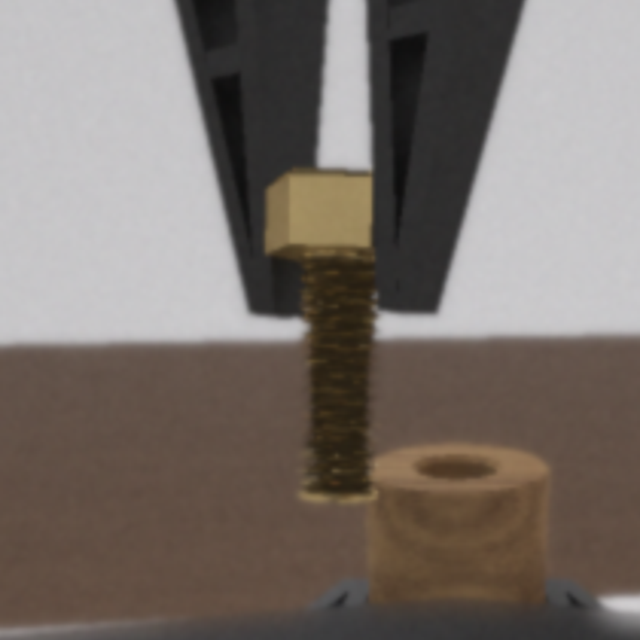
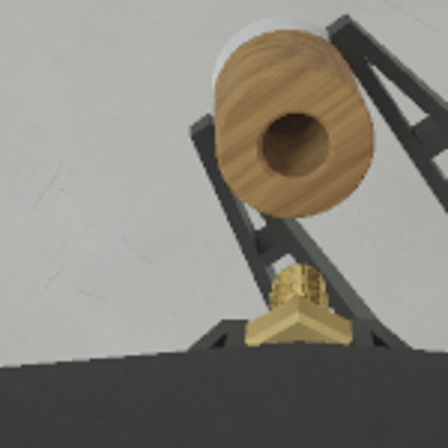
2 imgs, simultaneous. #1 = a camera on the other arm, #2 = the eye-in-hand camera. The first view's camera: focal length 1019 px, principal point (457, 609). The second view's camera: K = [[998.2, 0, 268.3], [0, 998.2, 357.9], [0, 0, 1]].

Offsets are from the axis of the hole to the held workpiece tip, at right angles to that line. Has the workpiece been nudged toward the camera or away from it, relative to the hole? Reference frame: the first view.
Toward it

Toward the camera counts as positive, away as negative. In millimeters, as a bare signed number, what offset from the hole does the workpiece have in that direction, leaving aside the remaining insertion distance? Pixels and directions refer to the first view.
17

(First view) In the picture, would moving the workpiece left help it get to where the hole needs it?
No

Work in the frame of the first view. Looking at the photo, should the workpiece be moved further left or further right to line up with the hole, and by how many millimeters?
Further right, 13 mm

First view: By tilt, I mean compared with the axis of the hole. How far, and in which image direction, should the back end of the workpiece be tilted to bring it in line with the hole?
3° to the left

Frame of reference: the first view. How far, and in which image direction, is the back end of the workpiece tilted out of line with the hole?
3° to the right

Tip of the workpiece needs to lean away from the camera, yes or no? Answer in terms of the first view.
Yes

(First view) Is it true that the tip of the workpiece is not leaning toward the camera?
No
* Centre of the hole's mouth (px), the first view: (457, 466)
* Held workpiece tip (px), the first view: (338, 498)
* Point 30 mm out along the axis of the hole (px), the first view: (457, 180)
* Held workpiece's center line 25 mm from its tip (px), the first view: (342, 229)
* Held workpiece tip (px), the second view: (298, 289)
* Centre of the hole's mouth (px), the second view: (296, 147)
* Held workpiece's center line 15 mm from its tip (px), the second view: (299, 327)
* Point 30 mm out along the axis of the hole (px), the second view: (322, 258)
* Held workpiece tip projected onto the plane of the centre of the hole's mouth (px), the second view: (297, 283)
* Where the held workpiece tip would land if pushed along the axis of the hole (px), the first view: (338, 514)
